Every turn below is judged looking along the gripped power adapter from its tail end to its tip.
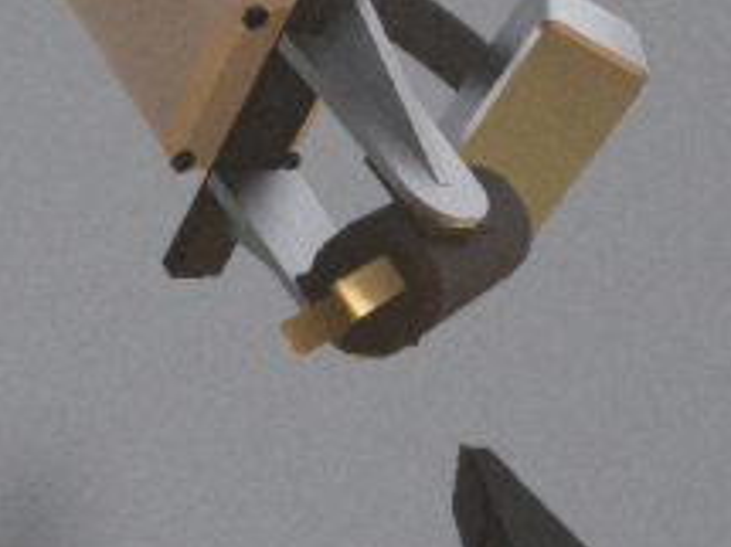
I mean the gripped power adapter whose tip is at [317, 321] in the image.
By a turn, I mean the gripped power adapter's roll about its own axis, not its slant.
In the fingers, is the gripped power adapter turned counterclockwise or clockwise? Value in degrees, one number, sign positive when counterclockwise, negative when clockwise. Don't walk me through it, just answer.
+17.7
